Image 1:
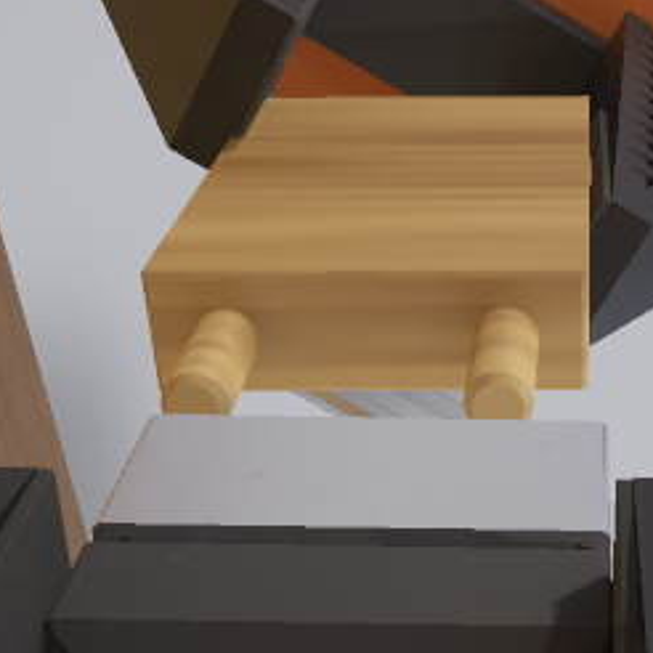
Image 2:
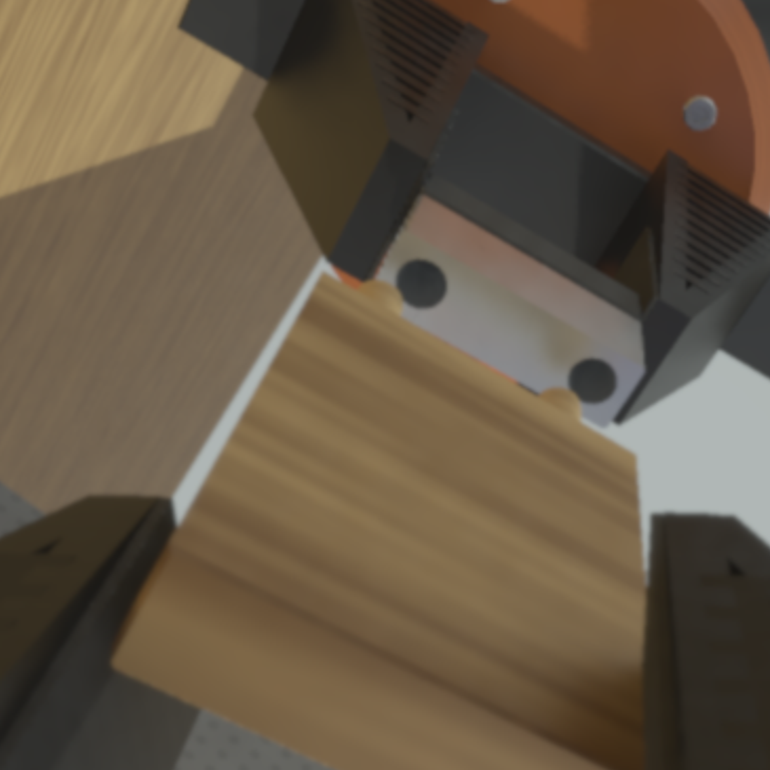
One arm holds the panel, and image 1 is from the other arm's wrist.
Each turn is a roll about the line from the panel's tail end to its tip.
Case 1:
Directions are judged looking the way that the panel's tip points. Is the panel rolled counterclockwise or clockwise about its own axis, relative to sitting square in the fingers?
Clockwise
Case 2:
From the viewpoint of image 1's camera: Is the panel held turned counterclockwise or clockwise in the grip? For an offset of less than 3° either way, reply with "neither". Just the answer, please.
Counterclockwise
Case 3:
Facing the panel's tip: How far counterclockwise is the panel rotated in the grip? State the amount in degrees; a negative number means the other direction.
31.4
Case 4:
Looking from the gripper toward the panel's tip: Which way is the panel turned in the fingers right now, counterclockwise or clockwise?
Clockwise
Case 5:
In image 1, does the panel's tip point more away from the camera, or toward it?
Toward
